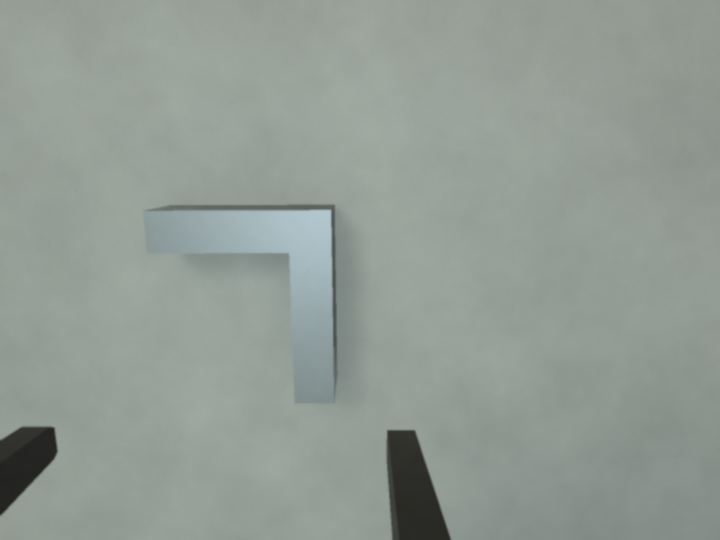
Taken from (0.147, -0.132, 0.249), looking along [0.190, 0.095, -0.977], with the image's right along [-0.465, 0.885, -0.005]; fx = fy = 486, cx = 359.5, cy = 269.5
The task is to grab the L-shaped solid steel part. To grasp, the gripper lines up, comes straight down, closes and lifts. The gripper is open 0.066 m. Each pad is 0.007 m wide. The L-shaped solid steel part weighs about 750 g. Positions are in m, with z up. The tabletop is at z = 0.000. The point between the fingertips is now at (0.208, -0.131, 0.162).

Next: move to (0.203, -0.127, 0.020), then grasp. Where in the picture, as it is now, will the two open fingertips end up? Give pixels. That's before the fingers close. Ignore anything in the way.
(248, 272) and (384, 273)

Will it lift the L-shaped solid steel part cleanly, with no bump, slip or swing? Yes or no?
Yes
